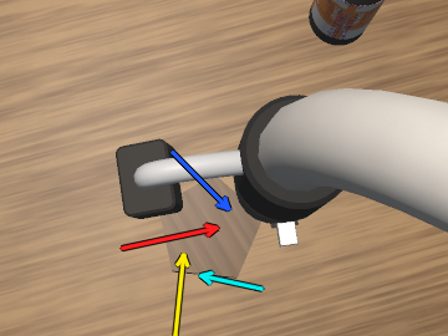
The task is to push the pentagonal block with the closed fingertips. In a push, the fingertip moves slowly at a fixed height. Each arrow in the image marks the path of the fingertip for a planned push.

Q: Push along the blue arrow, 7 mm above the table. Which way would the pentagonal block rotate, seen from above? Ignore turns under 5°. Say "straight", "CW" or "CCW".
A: CW
